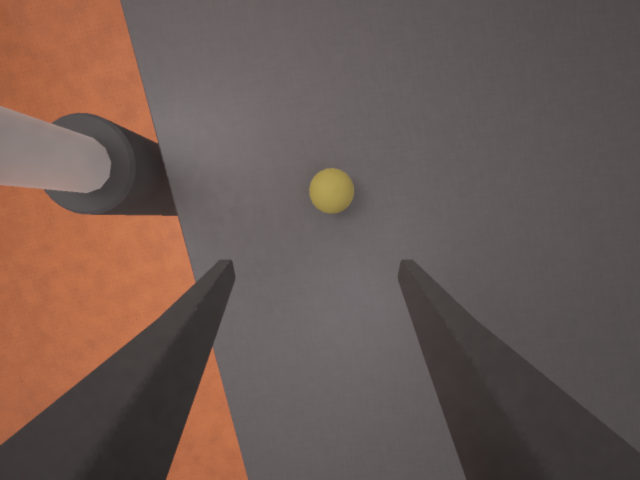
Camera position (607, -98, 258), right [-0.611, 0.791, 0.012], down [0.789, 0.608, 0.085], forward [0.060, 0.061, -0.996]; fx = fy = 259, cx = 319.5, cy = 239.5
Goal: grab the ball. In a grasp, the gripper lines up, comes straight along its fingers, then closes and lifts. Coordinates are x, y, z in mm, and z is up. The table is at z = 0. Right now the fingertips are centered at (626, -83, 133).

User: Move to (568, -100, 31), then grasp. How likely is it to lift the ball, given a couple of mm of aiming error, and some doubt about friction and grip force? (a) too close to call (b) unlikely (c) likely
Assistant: a

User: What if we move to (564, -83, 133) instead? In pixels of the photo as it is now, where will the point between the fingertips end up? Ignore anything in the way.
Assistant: (397, 165)

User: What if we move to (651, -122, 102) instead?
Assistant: (239, 253)
